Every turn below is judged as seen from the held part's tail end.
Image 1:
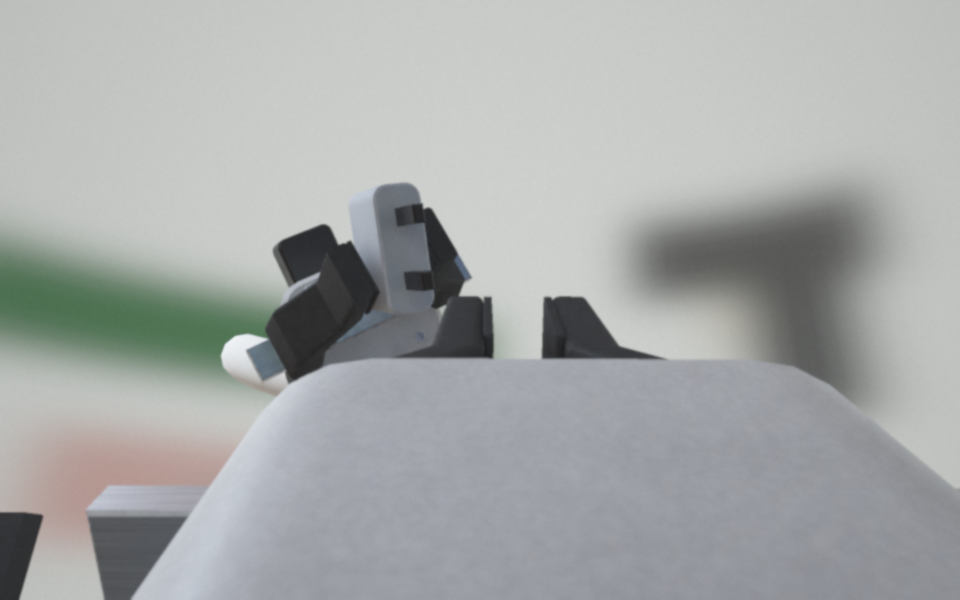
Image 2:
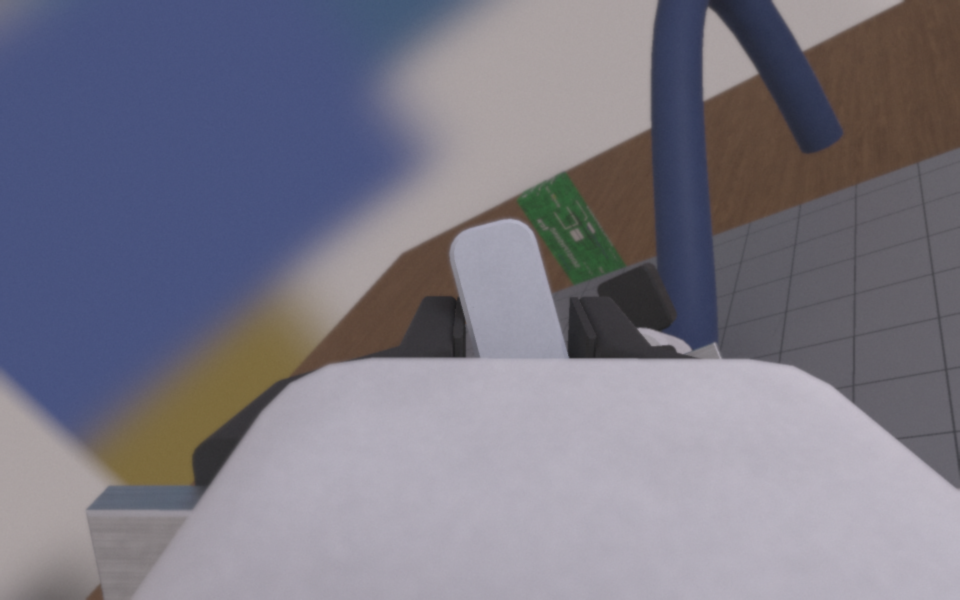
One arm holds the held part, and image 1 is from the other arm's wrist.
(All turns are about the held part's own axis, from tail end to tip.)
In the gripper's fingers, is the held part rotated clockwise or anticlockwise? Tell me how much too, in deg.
Anticlockwise, 15°
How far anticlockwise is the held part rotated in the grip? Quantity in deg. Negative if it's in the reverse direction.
15
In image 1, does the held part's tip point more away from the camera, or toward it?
Toward
